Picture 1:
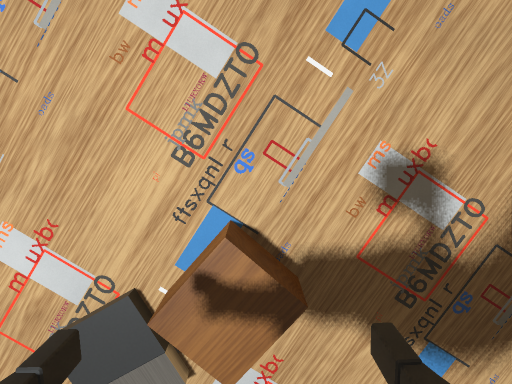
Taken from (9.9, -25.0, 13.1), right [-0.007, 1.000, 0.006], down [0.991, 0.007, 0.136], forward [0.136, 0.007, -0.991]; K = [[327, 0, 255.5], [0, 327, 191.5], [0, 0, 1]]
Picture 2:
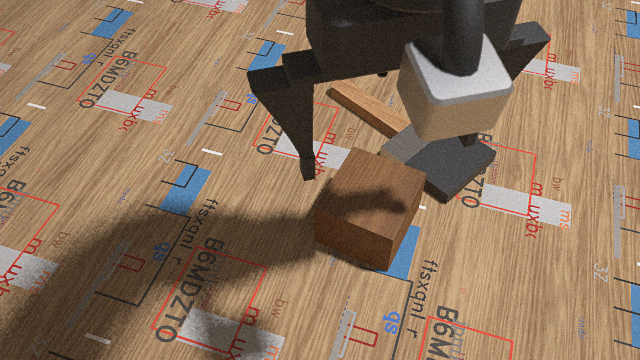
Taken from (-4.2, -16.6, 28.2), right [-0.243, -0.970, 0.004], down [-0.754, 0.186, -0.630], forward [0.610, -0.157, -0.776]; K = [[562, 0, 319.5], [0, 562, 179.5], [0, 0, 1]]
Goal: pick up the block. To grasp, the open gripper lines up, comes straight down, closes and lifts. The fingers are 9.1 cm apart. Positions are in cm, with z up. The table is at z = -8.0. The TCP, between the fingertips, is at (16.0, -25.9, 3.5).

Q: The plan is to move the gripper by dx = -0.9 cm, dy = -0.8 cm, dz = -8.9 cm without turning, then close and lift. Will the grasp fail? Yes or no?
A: Yes

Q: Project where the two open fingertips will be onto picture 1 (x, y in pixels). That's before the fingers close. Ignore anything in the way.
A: (146, 239) and (303, 236)

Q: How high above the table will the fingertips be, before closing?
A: 2.7 cm

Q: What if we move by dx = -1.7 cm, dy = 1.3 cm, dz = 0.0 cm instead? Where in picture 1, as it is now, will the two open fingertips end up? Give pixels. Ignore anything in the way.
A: (118, 294) and (414, 288)

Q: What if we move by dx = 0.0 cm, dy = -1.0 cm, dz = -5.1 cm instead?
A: (117, 278) and (310, 275)

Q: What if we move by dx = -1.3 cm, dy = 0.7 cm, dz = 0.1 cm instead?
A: (97, 308) and (395, 302)

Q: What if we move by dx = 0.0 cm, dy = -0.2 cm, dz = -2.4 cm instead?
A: (107, 308) and (343, 303)

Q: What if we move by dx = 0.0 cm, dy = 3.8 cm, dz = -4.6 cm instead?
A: (218, 283) and (417, 279)

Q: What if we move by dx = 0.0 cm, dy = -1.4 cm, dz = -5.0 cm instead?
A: (107, 280) and (303, 276)

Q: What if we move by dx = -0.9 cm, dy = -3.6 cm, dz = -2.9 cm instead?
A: (26, 281) and (255, 276)
